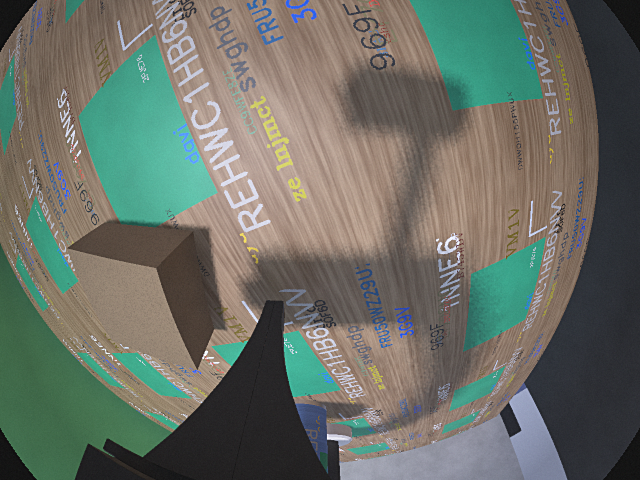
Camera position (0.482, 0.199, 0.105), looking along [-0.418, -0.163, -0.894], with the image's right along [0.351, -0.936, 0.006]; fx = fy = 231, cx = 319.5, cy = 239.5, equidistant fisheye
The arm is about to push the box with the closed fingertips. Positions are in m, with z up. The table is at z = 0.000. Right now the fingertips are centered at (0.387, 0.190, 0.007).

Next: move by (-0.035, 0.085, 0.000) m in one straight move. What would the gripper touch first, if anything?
The box

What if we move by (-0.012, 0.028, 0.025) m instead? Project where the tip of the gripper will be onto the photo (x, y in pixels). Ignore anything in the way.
(216, 336)
